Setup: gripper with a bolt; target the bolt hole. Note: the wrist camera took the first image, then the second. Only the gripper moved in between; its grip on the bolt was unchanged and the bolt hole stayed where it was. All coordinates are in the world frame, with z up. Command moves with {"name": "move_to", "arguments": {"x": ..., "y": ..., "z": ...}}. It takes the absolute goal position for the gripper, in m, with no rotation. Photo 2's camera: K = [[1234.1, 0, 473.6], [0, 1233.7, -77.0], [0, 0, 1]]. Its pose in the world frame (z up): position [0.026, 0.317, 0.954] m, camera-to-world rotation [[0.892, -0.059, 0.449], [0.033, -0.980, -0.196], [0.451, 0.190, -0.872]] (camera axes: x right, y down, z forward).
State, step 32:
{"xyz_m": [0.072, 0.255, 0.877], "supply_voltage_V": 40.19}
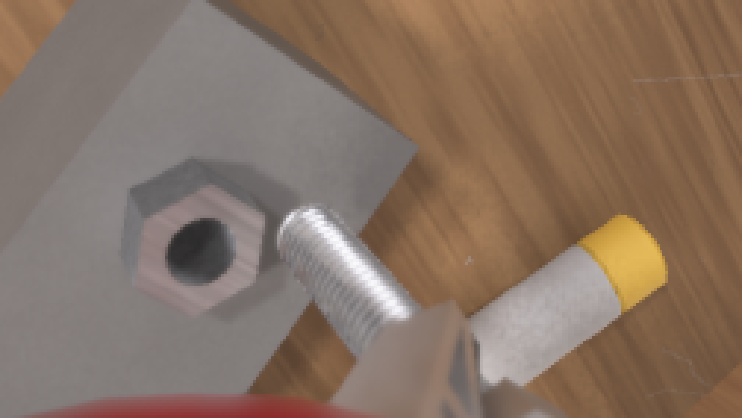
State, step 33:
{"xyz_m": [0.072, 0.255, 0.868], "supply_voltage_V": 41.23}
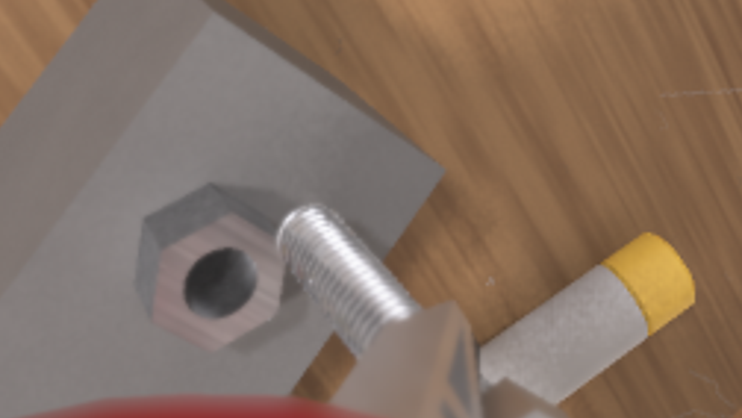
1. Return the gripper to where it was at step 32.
{"name": "move_to", "arguments": {"x": 0.072, "y": 0.255, "z": 0.877}}
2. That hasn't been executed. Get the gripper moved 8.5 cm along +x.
{"name": "move_to", "arguments": {"x": 0.157, "y": 0.255, "z": 0.868}}
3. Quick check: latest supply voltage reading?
41.23 V
